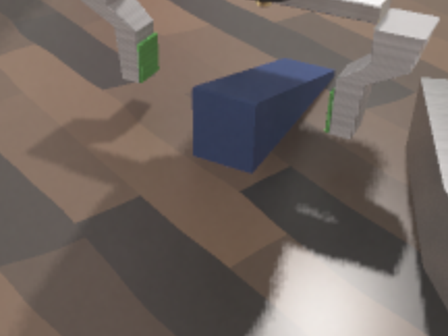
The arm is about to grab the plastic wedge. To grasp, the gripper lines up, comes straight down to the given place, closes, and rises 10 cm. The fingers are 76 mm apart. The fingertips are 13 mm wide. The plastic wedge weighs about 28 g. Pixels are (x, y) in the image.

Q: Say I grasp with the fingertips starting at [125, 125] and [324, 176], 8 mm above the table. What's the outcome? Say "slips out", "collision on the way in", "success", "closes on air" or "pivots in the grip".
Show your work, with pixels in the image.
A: Way in: clear.
The fingers overlap it by 20 mm from their tips.
Width at the pads: 23 mm
Once gripped, the pads press on it head-on.
Weight: about 28 g
Center of mass: [259, 103], 30 mm horizontally from the middle of where it's gripped
The pads can hold that.
Answer: success
